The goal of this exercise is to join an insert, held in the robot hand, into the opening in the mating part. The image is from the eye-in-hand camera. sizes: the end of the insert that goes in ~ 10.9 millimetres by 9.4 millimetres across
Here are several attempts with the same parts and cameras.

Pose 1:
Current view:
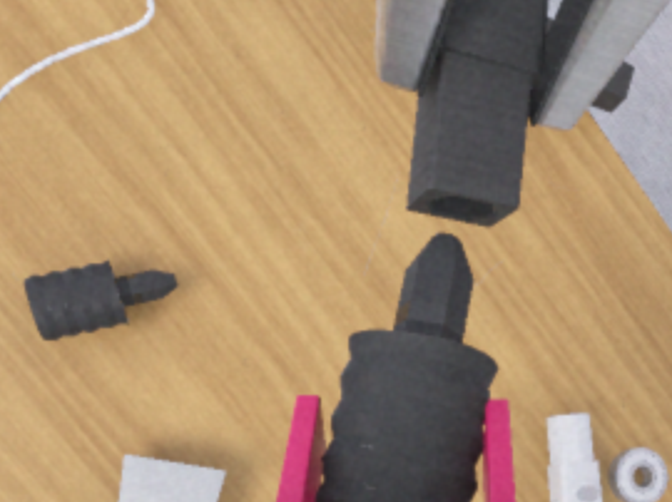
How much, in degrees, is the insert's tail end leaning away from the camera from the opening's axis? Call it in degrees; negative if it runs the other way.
-10

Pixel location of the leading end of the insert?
(446, 239)

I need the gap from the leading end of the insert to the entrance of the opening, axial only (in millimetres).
5 mm

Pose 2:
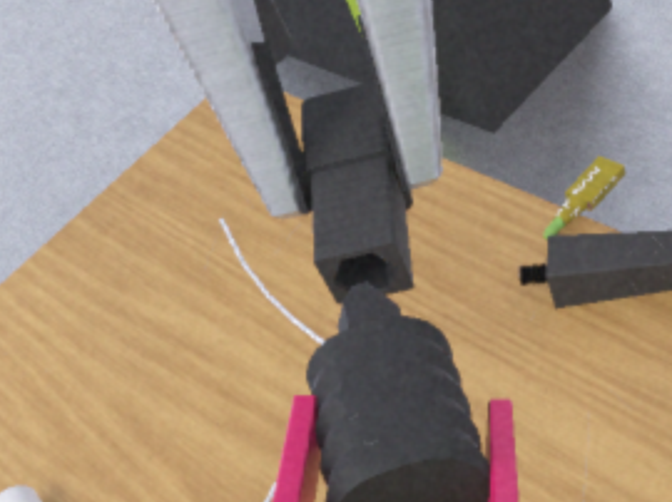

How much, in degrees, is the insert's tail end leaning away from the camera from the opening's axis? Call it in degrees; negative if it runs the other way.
-13

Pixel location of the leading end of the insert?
(362, 292)

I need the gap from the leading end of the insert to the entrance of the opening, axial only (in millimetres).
6 mm

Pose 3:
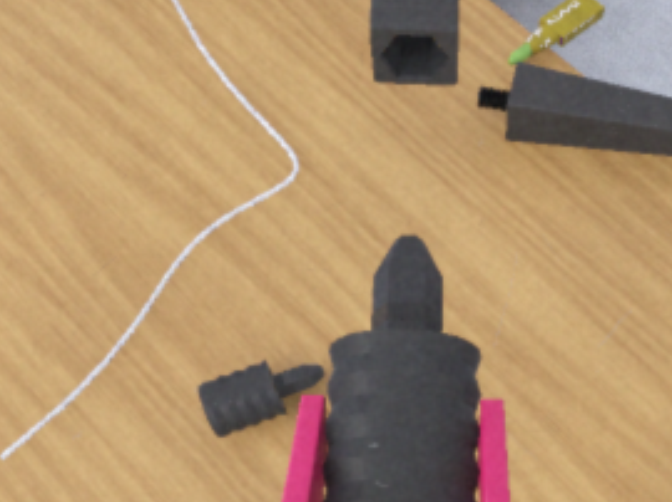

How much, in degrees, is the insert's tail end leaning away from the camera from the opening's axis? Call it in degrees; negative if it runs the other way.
0

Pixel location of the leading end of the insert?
(409, 241)

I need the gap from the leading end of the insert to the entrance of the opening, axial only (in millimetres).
35 mm

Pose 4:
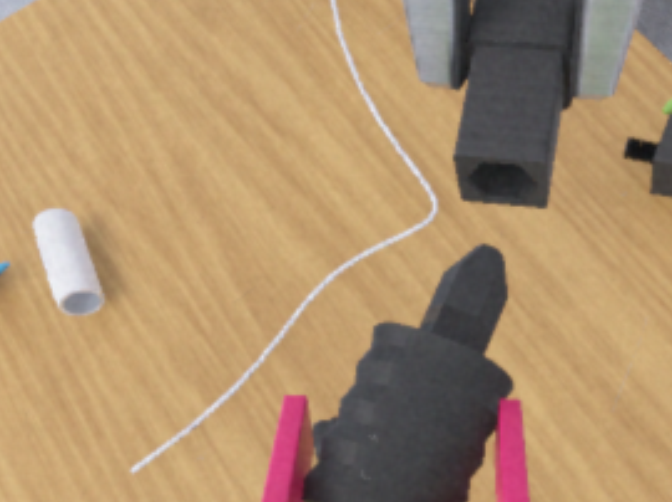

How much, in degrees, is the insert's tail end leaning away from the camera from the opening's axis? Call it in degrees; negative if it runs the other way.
+2

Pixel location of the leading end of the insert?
(490, 251)

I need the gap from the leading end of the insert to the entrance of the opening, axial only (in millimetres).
12 mm

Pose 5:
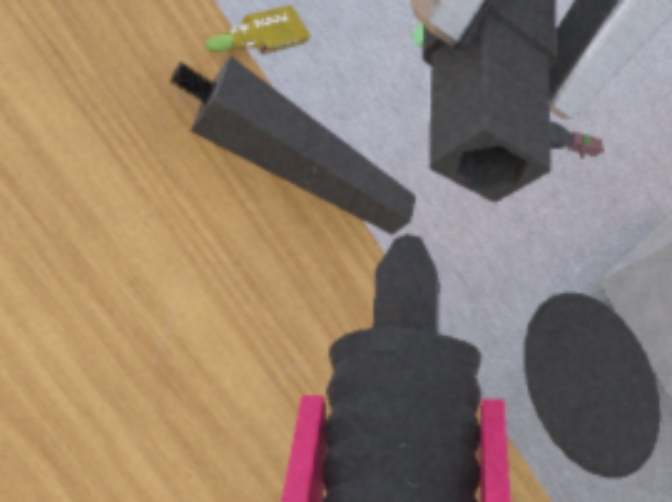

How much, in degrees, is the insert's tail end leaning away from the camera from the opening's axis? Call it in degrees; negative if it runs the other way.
0

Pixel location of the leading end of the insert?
(409, 241)

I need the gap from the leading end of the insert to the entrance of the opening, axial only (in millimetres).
9 mm

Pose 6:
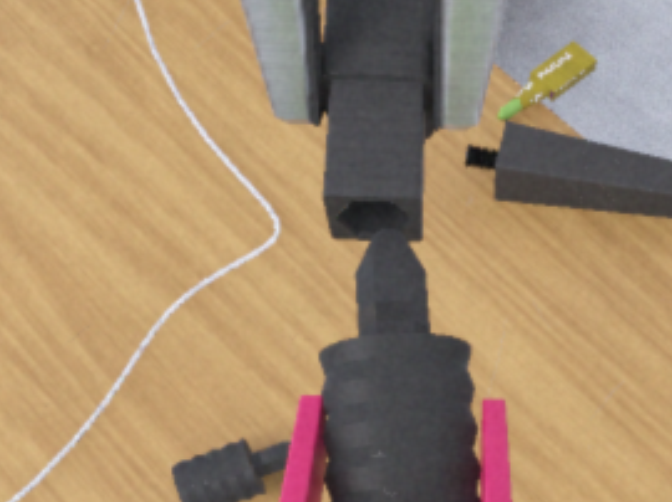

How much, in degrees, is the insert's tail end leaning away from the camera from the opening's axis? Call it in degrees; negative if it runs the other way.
+4

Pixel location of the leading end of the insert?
(388, 234)

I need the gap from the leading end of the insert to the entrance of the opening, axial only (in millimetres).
3 mm

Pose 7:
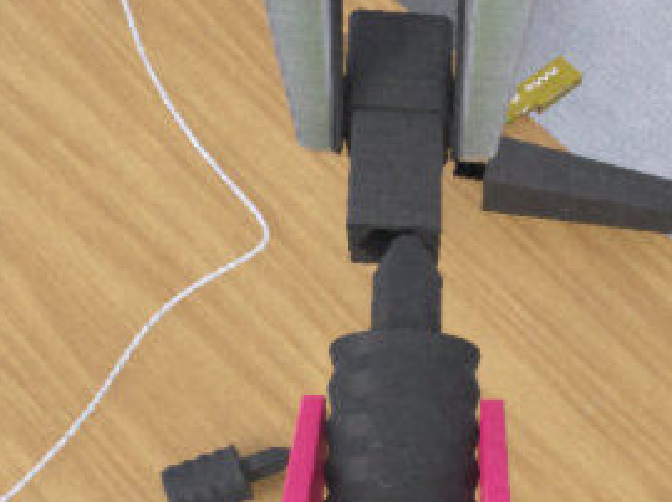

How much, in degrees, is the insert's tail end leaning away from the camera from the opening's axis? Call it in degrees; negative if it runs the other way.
0

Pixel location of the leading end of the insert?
(408, 241)

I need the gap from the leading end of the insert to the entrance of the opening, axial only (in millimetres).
1 mm

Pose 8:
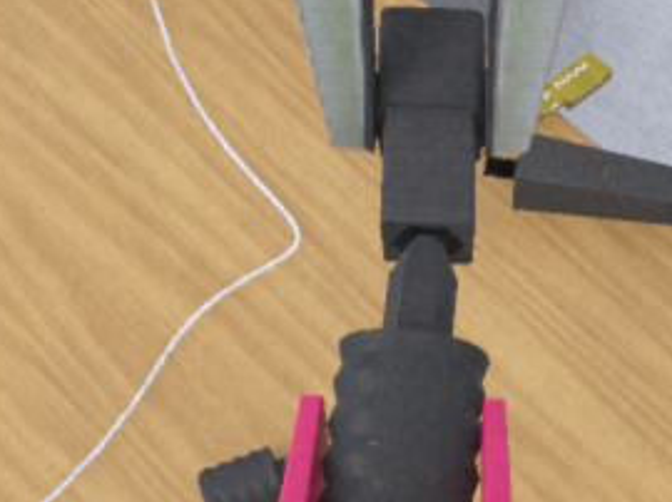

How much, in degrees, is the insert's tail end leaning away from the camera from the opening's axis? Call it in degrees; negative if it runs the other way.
0

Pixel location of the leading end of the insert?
(427, 241)

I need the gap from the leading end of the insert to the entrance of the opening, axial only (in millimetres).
1 mm
